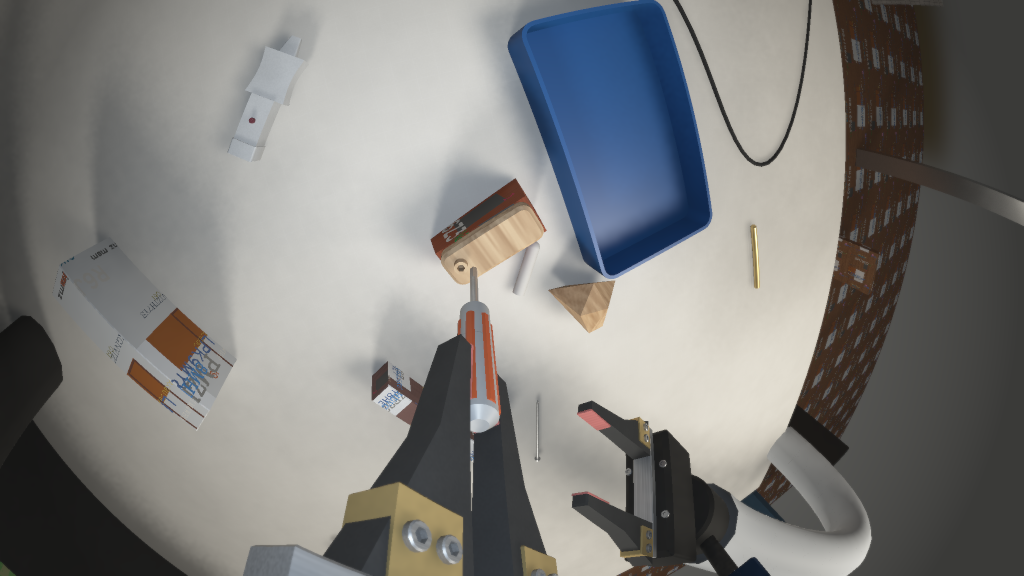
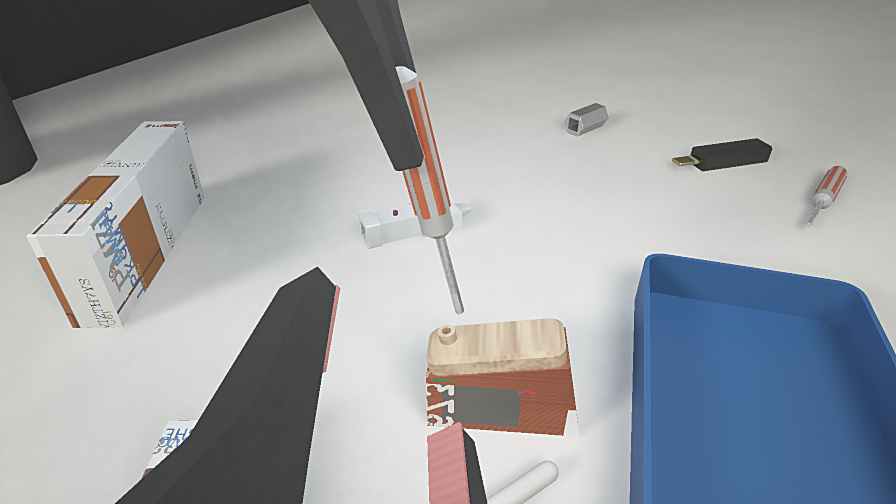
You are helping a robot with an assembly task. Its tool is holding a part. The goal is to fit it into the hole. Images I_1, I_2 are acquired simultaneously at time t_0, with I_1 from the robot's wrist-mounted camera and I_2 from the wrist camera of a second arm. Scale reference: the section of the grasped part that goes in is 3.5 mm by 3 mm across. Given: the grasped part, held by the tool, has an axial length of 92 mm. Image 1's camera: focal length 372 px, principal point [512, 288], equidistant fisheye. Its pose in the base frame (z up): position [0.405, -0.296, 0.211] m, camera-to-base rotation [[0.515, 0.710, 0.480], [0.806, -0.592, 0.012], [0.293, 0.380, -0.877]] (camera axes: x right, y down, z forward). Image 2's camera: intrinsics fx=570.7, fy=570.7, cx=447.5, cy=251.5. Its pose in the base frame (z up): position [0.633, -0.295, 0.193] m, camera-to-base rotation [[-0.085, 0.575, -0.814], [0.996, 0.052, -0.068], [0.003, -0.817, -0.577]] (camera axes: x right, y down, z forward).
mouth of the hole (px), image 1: [461, 268]
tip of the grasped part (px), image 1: [473, 269]
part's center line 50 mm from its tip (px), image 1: [475, 333]
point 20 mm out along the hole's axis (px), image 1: [461, 288]
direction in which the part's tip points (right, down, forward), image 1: [-0.10, -0.49, 0.87]
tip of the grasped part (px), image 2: [460, 312]
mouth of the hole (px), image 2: [446, 330]
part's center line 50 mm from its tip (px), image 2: [428, 195]
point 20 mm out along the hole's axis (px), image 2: [436, 290]
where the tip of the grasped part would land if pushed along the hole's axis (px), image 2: [464, 329]
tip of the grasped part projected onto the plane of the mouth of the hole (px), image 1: [472, 261]
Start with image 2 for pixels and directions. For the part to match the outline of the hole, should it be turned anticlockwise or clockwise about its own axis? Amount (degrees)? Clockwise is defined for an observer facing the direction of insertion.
Hard to tell from this view: somewhere between 5° anticlockwise and 40° anticlockwise. I'd look again from closer, or from another side.
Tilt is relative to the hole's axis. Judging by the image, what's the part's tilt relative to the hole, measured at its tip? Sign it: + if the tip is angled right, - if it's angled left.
2°
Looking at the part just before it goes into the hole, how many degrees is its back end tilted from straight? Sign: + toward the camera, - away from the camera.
-2°
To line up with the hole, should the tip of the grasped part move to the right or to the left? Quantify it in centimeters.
left, 0.67 cm
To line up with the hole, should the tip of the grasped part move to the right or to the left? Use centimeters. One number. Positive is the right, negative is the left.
-0.67
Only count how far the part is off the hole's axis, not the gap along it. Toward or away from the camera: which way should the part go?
Away from the camera
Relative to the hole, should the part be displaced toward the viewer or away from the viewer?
Away from the viewer
